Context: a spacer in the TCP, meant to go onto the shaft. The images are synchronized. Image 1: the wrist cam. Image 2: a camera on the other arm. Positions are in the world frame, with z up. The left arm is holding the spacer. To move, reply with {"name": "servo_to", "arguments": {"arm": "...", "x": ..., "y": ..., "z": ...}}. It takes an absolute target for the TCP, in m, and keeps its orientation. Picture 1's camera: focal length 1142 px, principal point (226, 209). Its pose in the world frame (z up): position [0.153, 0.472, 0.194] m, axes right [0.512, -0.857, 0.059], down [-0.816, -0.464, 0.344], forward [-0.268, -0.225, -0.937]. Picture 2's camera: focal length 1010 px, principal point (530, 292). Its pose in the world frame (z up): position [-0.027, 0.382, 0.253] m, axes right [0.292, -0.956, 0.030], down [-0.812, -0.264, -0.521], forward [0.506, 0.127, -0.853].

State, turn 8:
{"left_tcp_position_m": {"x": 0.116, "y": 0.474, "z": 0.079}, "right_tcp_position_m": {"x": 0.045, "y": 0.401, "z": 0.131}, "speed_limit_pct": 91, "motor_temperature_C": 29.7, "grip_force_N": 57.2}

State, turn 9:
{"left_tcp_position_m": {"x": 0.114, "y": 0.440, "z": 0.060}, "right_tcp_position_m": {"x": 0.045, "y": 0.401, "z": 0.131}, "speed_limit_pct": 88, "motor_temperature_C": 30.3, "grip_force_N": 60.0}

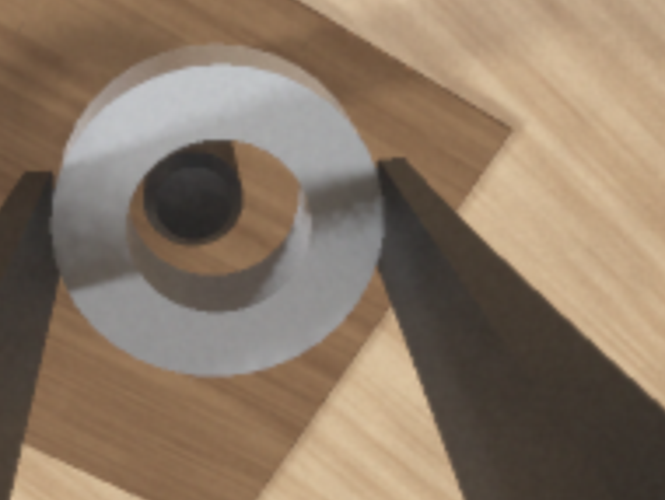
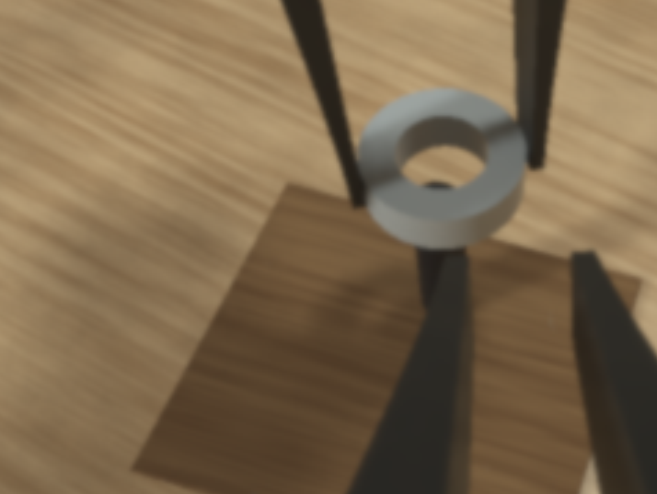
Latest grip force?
60.0 N

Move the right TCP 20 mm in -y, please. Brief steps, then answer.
Now at {"x": 0.045, "y": 0.401, "z": 0.131}
Move by {"x": 0.000, "y": -0.020, "z": 0.000}
x: 0.045 + 0.000 = 0.045
y: 0.401 - 0.020 = 0.381
z: 0.131 + 0.000 = 0.131
So: {"name": "servo_to", "arguments": {"arm": "right", "x": 0.045, "y": 0.381, "z": 0.131}}
